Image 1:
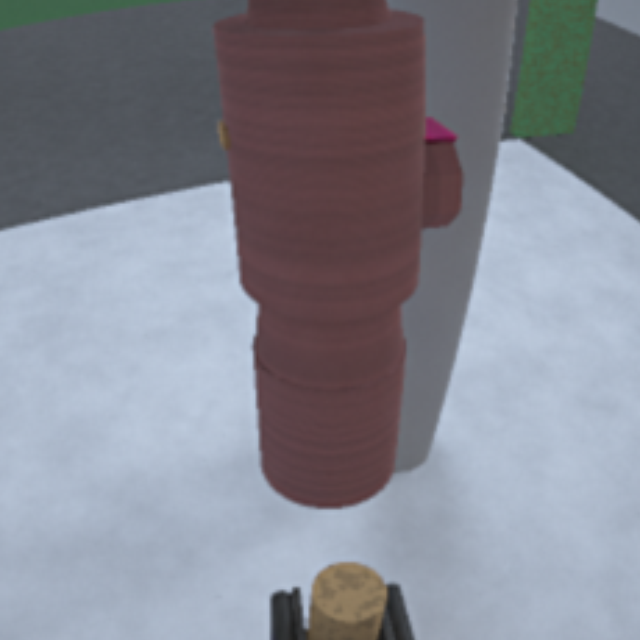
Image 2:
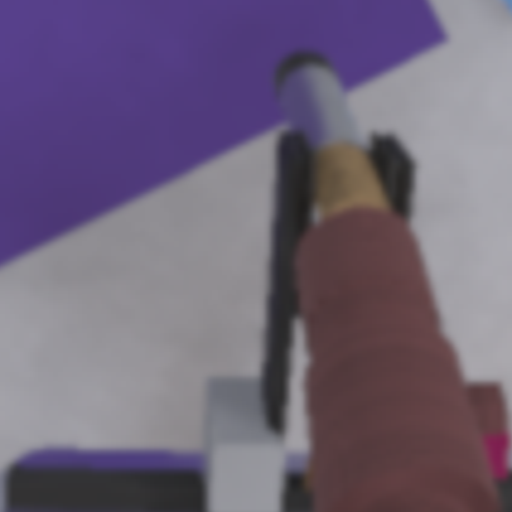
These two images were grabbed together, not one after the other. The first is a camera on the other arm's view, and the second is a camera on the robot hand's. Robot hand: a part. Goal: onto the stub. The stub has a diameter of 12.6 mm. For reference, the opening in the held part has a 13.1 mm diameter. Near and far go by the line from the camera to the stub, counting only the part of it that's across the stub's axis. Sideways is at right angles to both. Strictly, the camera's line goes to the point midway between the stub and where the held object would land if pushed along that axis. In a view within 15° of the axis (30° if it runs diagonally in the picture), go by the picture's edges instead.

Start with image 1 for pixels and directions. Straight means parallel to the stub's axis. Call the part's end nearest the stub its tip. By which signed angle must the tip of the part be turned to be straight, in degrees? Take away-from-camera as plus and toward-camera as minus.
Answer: -3°
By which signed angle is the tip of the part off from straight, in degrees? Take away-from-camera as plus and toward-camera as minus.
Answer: +3°
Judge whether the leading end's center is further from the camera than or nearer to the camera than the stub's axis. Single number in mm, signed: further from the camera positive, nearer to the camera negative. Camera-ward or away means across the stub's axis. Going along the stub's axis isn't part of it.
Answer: 5.1
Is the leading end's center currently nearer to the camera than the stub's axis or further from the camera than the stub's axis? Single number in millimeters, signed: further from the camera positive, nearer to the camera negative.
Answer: 5.1
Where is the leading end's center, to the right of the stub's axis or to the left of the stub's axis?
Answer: left
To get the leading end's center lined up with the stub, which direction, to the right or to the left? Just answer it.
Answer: right
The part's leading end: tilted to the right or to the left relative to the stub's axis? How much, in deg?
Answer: 2 deg right
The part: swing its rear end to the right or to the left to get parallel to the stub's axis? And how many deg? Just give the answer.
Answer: 2 deg right
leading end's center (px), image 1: [327, 460]
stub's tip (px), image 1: [349, 590]
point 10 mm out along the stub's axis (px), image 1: [356, 550]
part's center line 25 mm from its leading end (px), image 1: [329, 315]
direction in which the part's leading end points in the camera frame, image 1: [0.13, 0.78, 0.61]
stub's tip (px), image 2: [359, 227]
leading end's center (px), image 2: [358, 260]
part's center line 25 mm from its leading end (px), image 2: [377, 354]
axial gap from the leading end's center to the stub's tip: 23.3 mm
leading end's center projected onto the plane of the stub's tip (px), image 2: [336, 195]
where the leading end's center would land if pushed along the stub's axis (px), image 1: [317, 563]
